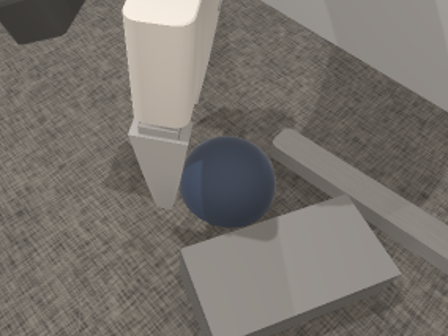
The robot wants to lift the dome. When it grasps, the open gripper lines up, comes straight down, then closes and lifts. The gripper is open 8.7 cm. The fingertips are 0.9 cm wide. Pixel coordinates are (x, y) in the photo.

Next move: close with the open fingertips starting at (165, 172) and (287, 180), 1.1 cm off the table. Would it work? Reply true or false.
true
